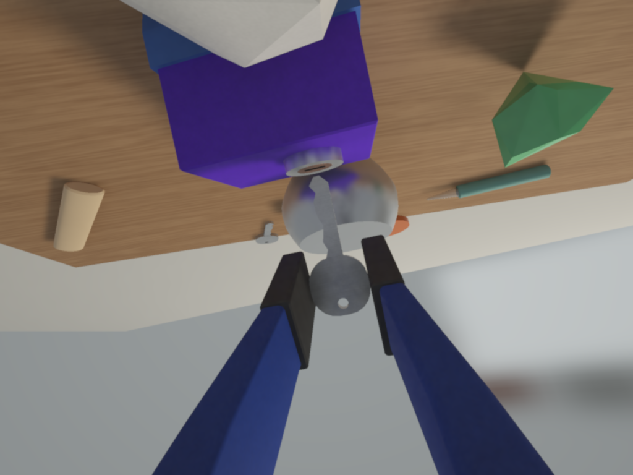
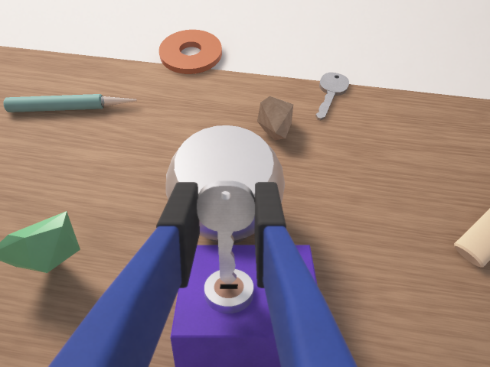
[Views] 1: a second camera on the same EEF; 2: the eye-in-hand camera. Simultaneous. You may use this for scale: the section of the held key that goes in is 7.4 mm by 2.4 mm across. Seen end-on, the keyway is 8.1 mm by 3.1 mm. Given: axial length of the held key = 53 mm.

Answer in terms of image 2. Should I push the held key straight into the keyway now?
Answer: Yes. It's lined up and straight, so slide it straight in.
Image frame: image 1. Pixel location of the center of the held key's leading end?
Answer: (316, 176)
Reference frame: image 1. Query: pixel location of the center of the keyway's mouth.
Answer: (314, 168)
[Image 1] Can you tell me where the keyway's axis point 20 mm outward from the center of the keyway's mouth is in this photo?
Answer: (325, 220)
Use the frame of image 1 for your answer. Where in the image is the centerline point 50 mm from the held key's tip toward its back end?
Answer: (344, 305)
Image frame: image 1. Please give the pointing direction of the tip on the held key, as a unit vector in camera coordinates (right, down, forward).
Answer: [-0.21, -0.98, -0.02]
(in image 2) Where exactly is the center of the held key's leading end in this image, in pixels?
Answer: (228, 281)
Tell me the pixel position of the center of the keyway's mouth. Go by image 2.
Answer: (228, 286)
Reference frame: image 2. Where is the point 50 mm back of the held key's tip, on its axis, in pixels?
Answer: (225, 190)
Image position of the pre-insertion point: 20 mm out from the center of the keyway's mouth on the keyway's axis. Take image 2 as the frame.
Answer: (227, 254)
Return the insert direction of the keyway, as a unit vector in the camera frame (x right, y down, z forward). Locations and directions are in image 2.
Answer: [0.00, 0.82, 0.57]
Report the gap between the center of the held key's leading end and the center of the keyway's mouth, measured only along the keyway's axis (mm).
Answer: 3.2 mm
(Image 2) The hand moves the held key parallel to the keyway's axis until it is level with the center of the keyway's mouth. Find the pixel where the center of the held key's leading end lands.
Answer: (228, 286)
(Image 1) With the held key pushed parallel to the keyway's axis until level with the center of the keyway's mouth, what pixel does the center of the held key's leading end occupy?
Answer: (314, 168)
